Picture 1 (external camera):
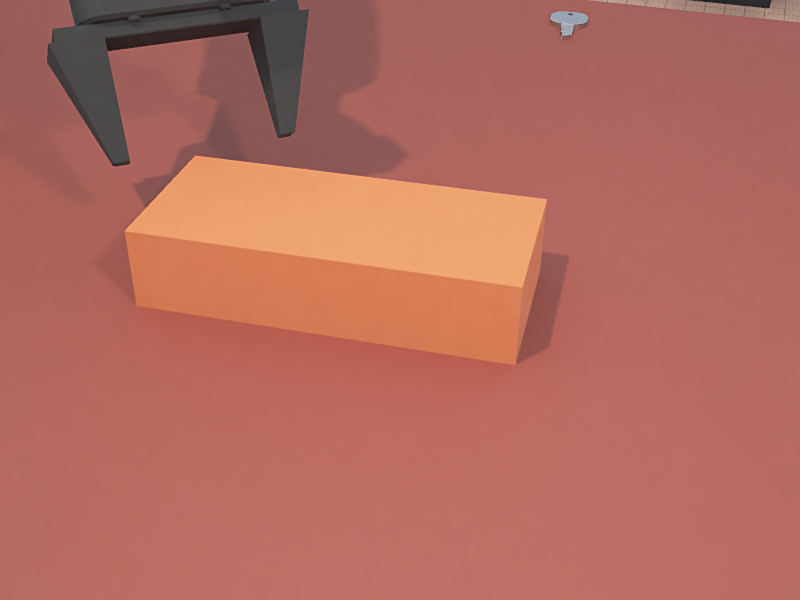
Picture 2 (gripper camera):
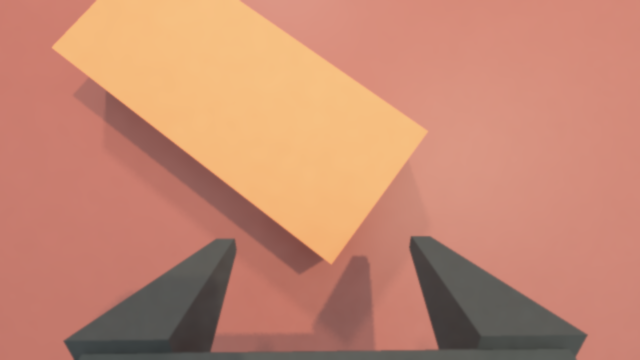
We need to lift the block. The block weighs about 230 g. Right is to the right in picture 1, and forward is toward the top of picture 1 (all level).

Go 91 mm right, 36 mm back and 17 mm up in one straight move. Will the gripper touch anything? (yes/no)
no
